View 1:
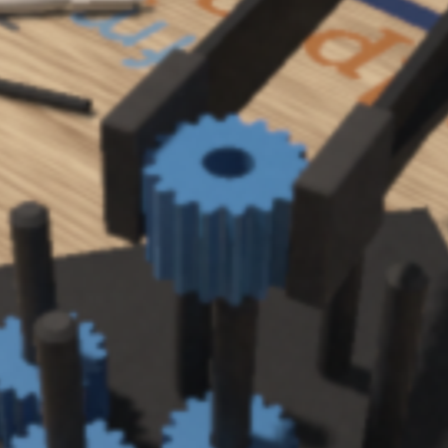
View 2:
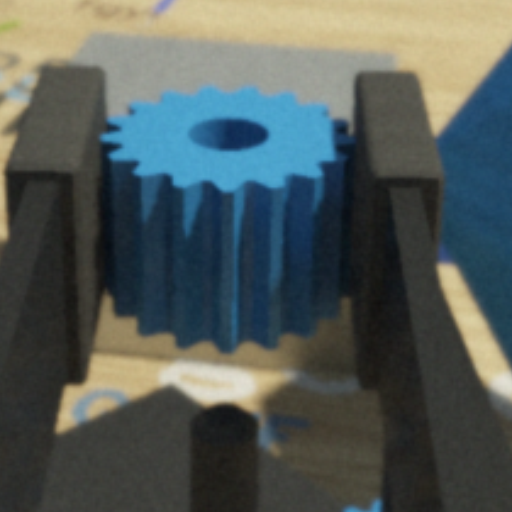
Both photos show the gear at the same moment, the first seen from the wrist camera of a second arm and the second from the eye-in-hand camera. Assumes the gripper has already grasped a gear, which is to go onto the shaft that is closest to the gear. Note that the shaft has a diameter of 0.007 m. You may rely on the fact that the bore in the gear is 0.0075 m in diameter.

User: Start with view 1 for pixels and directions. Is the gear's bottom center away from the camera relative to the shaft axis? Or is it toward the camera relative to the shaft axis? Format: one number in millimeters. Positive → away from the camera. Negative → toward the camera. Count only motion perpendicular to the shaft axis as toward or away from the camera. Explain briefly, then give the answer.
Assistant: View 1: bottom at (226, 251), shaft at (236, 293)
View 2: bottom at (227, 288), shaft at (225, 413)
Let g be the gap along the axis, d the offset away from view 1's camera, and s the offset to the right in view 1
s ≈ -1.8 mm
In view 1 it looks 6.2 mm out along the axis: 0.74 g + 0.67 d = 6.2
In view 2 it looks 12.0 mm out along the axis: 0.82 g - 0.52 d - 0.23 s = 12.0
Solving: g = 11.8 mm, d = -3.7 mm
=> -3.7
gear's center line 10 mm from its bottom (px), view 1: (227, 198)
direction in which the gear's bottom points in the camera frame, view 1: [0.03, 0.60, 0.80]
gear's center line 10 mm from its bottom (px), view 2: (228, 196)
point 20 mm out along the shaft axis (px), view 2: (226, 233)
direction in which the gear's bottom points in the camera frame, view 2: [-0.02, 0.90, 0.43]
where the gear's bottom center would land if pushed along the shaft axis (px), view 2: (226, 390)
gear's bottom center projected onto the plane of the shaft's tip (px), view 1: (224, 309)
